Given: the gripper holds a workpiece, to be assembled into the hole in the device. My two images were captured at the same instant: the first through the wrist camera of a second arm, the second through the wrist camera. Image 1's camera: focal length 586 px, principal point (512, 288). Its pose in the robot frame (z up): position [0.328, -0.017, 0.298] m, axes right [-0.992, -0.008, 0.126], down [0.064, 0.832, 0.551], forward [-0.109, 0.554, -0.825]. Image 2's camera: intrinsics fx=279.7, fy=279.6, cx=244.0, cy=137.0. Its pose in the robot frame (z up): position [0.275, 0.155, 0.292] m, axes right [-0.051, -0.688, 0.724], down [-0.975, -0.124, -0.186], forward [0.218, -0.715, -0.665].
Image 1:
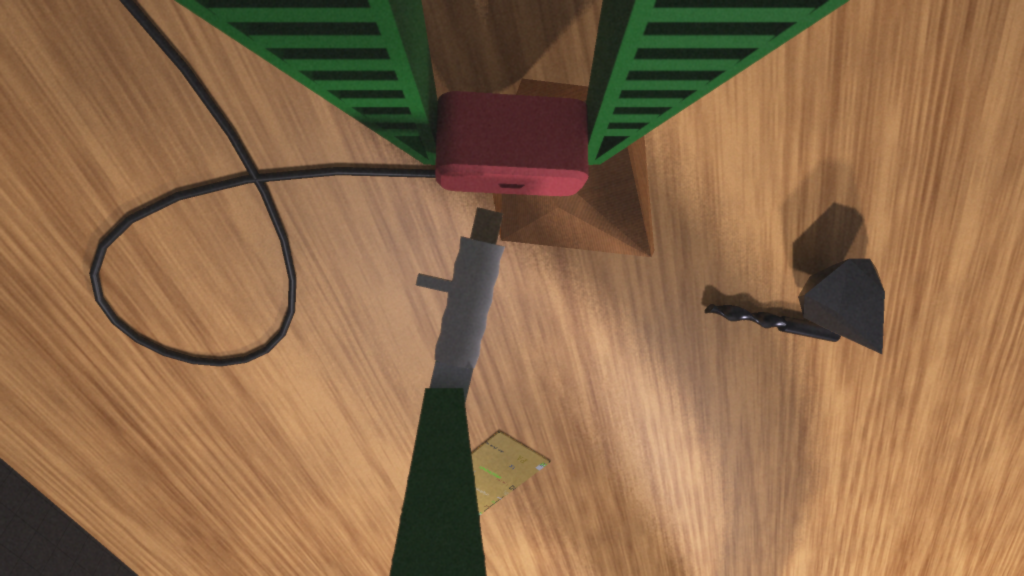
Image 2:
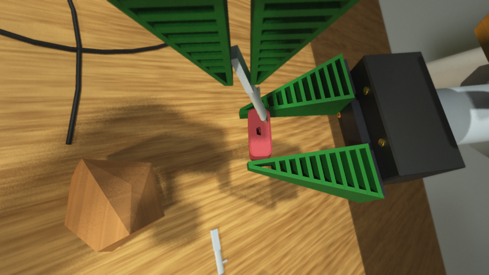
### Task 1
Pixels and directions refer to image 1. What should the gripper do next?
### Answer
Swing the workpiece's tail end 12.3° to the right and 16.3° nearer to the camera, pivoting on its tip. Move the workpiece 4.1 mm to the right and 4.4 mm further from the camera. Then push it straight in.
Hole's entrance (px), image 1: (511, 186)
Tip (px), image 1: (490, 210)
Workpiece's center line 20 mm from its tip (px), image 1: (467, 309)
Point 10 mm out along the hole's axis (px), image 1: (510, 233)
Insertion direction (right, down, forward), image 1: [0.01, -0.98, 0.17]
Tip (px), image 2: (265, 119)
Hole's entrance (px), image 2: (258, 131)
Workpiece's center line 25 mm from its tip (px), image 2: (253, 94)
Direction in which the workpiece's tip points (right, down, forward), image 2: [0.31, 0.46, 0.83]
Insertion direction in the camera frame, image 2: [0.01, 0.31, 0.95]
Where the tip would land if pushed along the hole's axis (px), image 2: (265, 123)
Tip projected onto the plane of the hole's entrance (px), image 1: (490, 177)
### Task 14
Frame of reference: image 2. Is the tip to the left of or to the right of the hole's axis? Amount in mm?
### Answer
Right, 3.1 mm
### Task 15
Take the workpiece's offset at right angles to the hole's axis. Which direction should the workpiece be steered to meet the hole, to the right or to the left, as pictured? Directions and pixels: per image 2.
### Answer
It should be steered to the left.
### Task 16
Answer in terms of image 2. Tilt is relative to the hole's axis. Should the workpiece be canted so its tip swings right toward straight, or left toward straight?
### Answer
Left
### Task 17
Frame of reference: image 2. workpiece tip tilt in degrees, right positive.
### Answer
18.9
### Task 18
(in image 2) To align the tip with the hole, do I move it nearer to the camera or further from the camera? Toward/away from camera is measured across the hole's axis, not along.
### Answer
Nearer
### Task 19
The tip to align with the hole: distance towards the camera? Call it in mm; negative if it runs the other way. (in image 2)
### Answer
5.1
